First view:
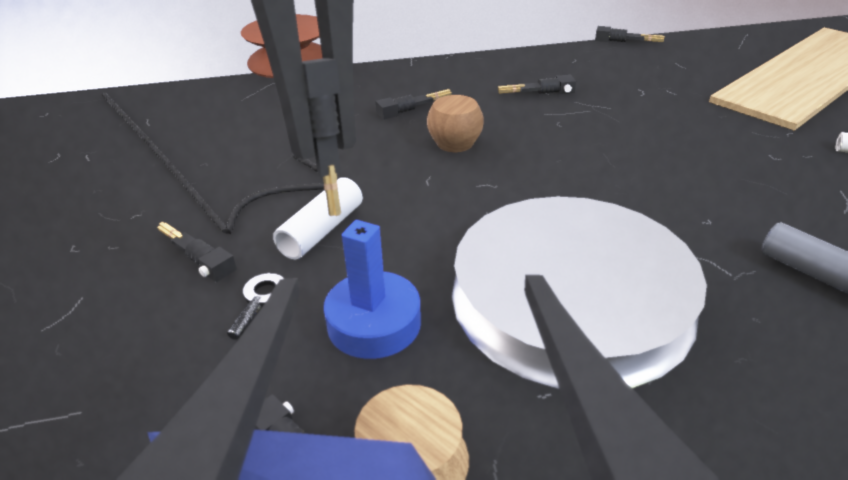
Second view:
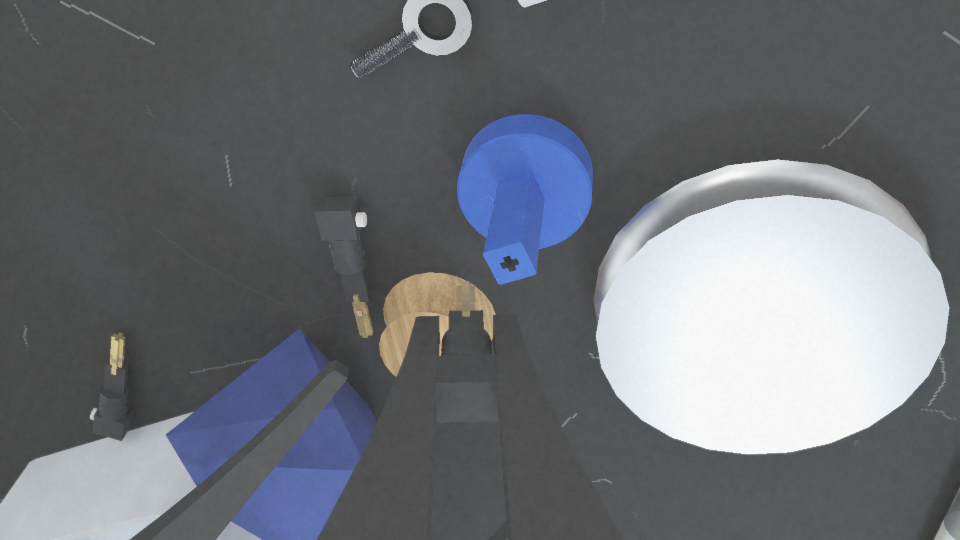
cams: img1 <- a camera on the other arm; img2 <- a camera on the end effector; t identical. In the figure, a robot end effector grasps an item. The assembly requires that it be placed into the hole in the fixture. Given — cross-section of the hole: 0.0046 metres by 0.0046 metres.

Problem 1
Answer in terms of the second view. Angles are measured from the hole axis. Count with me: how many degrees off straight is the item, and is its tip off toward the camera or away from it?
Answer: 15 degrees, away from the camera.
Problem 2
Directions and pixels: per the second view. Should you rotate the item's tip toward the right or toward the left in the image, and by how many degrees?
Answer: Toward the right, 6°
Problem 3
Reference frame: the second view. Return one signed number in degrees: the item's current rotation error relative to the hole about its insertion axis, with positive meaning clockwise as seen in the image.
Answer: 23
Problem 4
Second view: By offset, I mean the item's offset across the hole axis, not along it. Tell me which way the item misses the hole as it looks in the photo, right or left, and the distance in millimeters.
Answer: Left, 9 millimeters
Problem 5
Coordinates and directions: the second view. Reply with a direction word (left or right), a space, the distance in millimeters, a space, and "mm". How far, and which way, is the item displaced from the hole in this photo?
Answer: left 9 mm
